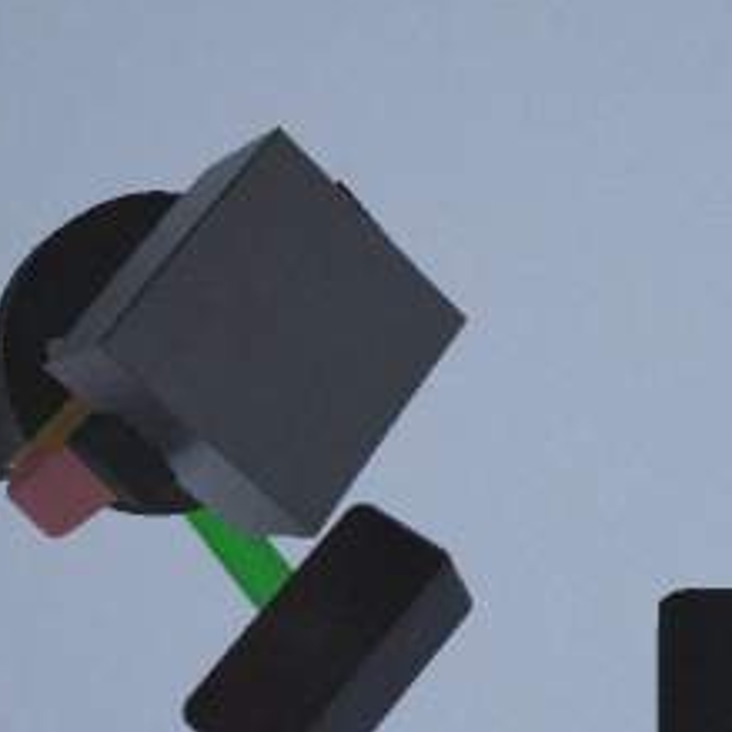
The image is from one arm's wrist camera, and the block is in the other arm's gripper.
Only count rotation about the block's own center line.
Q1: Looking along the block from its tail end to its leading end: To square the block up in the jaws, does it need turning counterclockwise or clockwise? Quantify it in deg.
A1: counterclockwise, 5°
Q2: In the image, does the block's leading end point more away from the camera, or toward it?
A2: toward
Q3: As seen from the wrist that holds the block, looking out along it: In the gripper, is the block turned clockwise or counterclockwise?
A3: clockwise
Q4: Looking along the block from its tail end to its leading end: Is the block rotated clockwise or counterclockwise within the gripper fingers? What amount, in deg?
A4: clockwise, 5°
